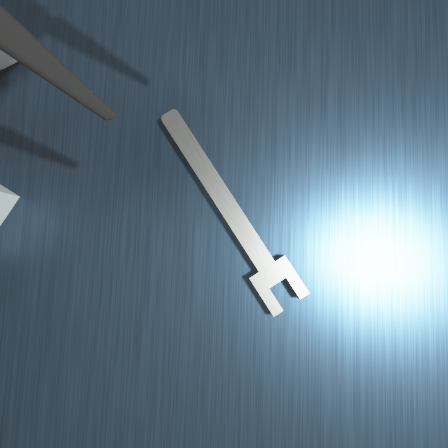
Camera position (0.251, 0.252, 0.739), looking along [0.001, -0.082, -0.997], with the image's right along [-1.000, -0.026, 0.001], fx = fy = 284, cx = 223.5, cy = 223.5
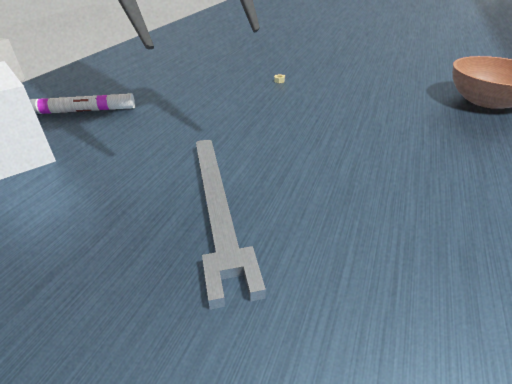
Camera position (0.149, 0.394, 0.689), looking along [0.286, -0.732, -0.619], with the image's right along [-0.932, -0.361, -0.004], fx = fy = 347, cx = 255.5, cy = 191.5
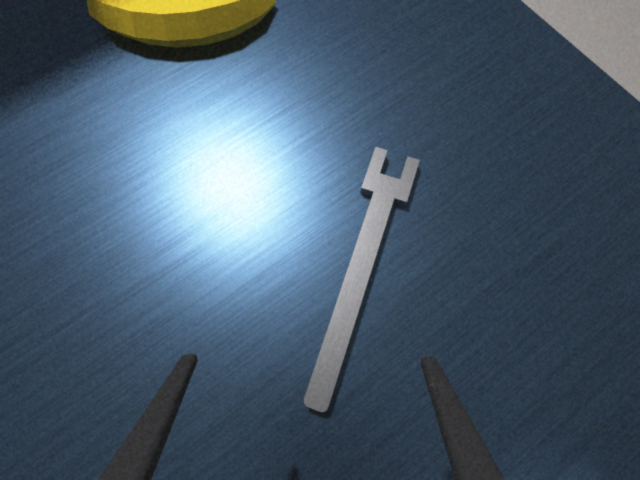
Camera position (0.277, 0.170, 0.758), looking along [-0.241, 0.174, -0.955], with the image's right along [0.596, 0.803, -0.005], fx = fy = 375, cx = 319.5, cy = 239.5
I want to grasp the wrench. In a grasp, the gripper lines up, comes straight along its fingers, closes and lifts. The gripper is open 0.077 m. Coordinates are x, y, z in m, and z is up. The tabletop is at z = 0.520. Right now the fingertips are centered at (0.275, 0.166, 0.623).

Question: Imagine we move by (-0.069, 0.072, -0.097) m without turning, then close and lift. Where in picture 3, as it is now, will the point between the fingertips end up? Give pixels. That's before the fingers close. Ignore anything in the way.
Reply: (339, 203)

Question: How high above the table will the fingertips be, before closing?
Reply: 0.006 m

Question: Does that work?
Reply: Yes.

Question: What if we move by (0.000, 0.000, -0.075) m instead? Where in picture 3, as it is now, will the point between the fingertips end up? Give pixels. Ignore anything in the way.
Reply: (313, 358)

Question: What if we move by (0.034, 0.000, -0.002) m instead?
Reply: (369, 446)

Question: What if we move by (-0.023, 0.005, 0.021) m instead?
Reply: (277, 287)

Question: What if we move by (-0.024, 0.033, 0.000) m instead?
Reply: (342, 250)

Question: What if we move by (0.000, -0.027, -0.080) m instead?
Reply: (273, 389)

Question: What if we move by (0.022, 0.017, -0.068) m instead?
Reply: (365, 374)

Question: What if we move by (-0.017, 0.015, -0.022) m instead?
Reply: (314, 301)

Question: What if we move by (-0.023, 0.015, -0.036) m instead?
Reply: (308, 295)
